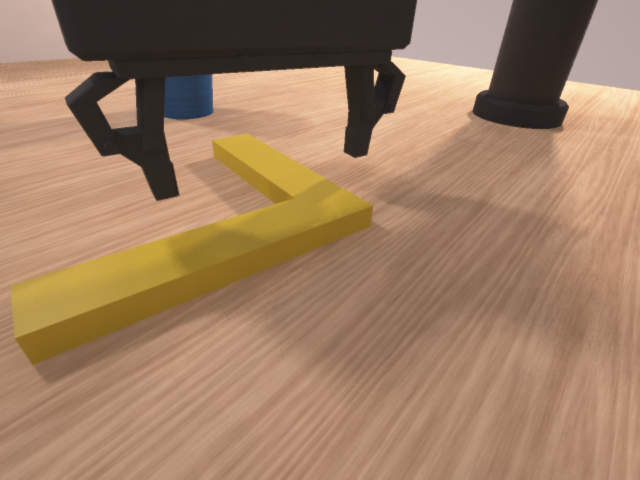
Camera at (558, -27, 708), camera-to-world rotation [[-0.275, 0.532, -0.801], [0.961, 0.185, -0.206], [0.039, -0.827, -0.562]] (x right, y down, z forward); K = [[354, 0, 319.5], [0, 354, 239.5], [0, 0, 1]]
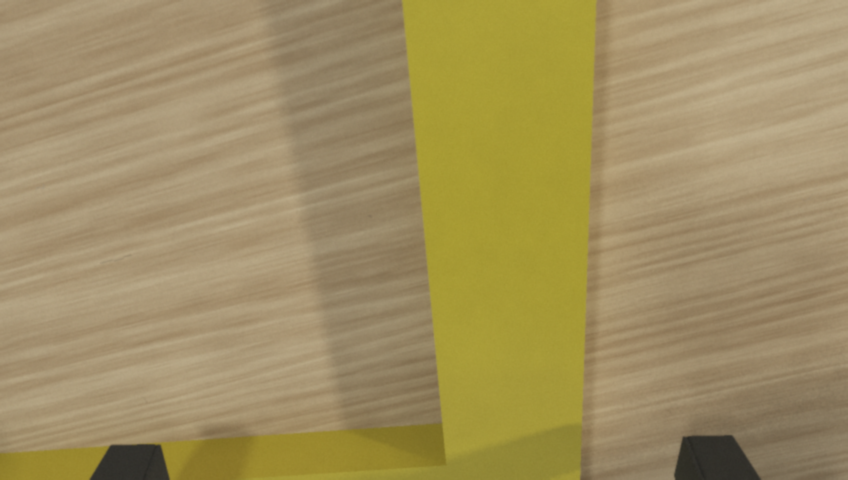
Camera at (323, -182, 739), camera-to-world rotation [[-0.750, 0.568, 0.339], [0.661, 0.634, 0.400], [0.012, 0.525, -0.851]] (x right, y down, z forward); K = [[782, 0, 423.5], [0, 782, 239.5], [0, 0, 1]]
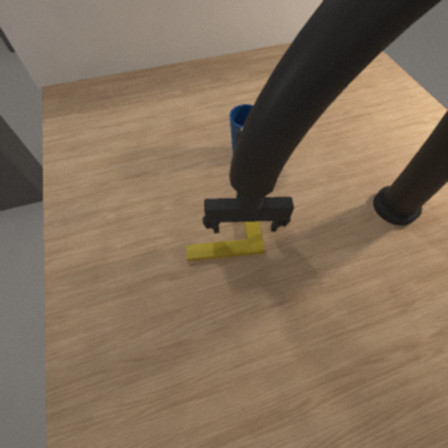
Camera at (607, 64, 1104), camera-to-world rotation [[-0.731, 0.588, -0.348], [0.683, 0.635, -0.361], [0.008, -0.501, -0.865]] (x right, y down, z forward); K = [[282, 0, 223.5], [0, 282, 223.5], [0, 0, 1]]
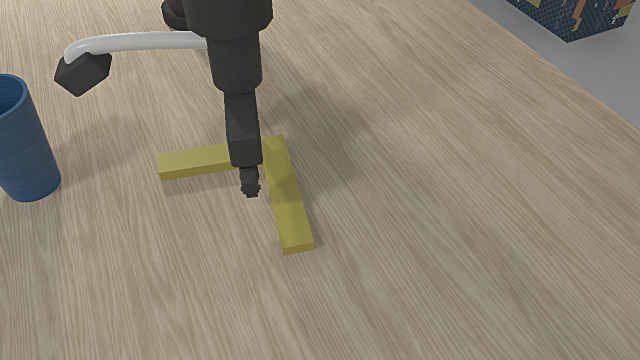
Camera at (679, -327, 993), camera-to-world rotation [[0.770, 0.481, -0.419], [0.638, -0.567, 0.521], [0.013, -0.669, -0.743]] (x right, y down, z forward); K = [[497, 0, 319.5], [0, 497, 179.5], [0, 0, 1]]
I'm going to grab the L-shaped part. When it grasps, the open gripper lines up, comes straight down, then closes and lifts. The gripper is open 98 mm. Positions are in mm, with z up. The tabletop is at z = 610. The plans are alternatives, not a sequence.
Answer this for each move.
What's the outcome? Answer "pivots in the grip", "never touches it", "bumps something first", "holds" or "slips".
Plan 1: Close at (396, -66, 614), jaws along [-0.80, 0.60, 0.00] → bumps something first
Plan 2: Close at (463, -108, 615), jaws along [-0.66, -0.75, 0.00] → holds
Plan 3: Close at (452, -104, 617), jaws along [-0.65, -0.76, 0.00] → holds
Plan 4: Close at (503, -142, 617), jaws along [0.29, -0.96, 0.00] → slips
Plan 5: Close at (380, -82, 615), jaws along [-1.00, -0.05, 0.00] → bumps something first
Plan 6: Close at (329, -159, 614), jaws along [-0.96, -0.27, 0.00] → slips
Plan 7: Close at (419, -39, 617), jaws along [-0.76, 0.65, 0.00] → never touches it
